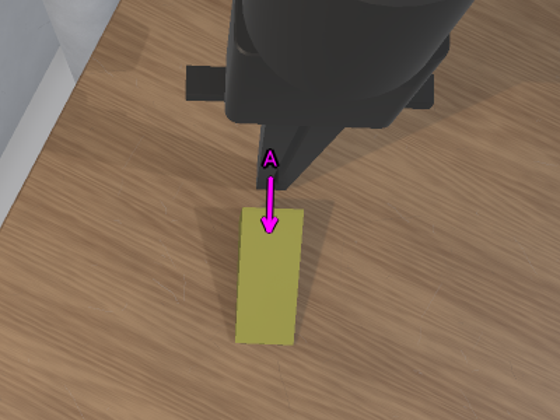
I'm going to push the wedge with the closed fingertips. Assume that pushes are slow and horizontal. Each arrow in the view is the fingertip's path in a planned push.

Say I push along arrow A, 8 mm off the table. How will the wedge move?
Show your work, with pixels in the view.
The push goes from (270, 178) to (269, 230).
In the view, it goes mostly down.
The center of mass is at (268, 262).
The push's line passes through the center of mass.
Pushing down, through the center of mass, slides it with almost no turn.
Answer: It slides along with almost no turn.
